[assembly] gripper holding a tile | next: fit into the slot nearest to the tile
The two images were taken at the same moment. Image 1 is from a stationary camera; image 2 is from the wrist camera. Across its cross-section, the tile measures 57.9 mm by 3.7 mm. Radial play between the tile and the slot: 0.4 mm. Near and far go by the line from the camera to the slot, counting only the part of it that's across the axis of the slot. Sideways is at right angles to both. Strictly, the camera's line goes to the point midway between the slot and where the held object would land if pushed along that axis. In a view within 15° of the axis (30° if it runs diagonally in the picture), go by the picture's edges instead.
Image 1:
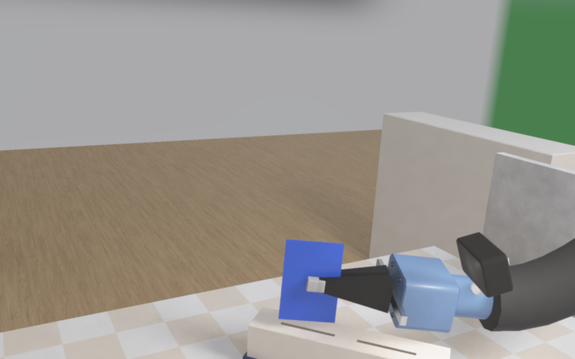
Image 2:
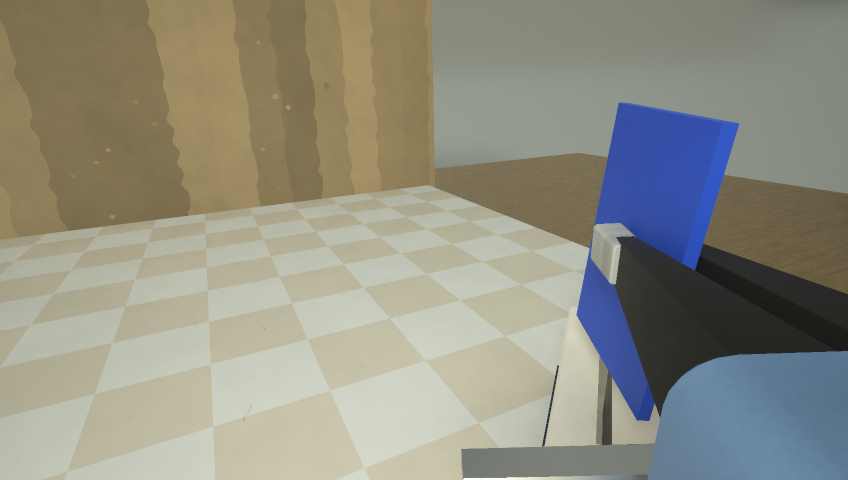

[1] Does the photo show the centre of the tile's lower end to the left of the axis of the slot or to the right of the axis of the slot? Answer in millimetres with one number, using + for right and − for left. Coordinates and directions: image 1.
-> -1

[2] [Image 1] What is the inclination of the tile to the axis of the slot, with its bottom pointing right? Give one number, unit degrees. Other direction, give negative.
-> -2

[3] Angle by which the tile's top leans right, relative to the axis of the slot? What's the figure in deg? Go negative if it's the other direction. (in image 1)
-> 2

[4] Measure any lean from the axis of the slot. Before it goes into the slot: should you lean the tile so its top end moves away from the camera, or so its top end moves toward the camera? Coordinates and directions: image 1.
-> toward

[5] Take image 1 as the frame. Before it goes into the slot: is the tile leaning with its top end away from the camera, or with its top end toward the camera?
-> away

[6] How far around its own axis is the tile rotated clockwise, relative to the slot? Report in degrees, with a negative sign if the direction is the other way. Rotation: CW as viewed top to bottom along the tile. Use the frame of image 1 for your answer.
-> -21

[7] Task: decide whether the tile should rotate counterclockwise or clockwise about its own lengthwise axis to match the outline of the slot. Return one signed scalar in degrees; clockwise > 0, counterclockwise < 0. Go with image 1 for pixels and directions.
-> 21

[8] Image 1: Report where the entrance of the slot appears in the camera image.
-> [307, 329]

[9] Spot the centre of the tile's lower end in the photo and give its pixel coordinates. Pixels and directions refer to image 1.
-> [306, 320]

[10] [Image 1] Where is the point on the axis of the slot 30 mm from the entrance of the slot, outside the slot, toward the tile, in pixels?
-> [308, 303]

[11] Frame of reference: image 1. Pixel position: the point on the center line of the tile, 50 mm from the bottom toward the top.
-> [311, 274]

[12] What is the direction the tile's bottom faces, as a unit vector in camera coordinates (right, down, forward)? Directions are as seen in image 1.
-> [-0.09, 0.98, 0.20]

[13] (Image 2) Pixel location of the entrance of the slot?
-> [604, 386]

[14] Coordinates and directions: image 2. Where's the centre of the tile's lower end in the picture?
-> [606, 359]

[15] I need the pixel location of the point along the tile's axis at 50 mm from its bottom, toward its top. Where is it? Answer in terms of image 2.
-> [638, 226]

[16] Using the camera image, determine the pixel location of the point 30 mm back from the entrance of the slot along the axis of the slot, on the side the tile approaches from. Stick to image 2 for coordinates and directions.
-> [614, 311]

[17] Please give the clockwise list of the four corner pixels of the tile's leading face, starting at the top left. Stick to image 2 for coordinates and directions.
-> [576, 315], [585, 315], [649, 421], [636, 420]

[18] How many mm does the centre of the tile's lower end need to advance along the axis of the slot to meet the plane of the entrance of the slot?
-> 10 mm

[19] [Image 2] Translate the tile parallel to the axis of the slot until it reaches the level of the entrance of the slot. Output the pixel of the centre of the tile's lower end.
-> [603, 384]

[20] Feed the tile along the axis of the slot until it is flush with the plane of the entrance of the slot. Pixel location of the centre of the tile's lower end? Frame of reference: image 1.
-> [306, 329]

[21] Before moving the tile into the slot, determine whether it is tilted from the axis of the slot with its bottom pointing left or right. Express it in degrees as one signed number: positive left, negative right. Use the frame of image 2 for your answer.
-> 5
